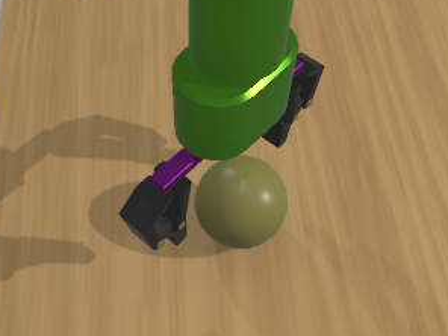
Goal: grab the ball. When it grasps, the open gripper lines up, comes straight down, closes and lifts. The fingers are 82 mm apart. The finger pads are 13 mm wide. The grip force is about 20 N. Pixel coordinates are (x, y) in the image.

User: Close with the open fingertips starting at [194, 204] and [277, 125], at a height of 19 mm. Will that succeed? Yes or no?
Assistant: No
